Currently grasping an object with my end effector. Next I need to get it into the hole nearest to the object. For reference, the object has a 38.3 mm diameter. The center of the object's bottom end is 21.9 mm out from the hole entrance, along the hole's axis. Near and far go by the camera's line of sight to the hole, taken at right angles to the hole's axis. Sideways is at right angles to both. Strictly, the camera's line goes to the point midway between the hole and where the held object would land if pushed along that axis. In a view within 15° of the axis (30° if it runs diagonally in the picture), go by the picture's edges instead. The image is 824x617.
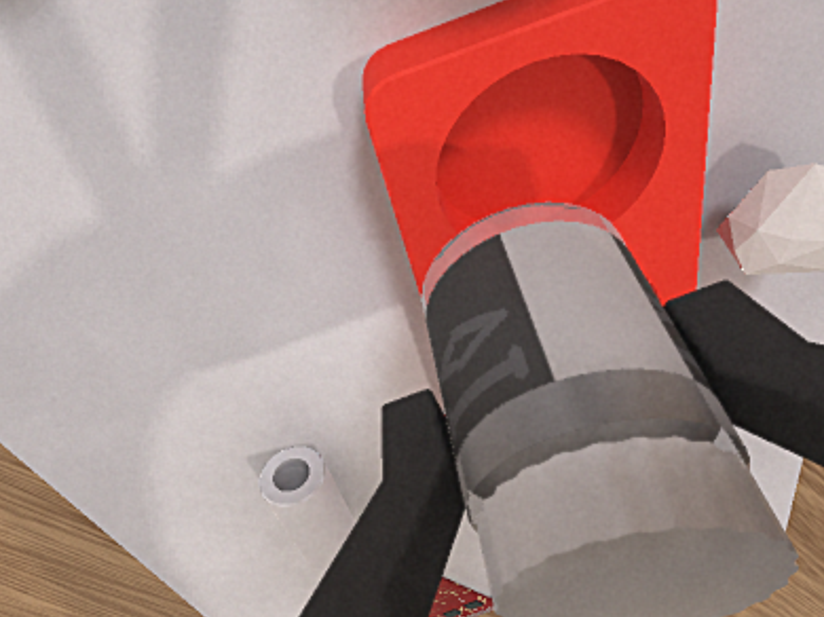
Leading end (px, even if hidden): (517, 279)
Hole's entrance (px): (546, 166)
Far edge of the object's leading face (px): (541, 330)
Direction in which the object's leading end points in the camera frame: [0.00, -0.74, 0.68]
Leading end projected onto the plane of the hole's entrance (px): (497, 218)
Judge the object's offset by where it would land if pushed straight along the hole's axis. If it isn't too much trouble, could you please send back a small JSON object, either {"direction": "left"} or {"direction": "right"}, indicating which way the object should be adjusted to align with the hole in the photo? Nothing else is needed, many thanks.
{"direction": "right"}
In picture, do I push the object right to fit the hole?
Yes
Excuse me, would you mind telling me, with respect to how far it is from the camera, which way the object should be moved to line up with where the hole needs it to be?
Nearer the camera
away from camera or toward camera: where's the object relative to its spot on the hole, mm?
away from camera, 7 mm
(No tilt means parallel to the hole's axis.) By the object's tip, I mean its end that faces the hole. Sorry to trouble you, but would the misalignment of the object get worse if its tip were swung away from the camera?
No
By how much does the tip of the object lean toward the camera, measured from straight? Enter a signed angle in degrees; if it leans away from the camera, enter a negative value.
4°
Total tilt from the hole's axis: 4 degrees
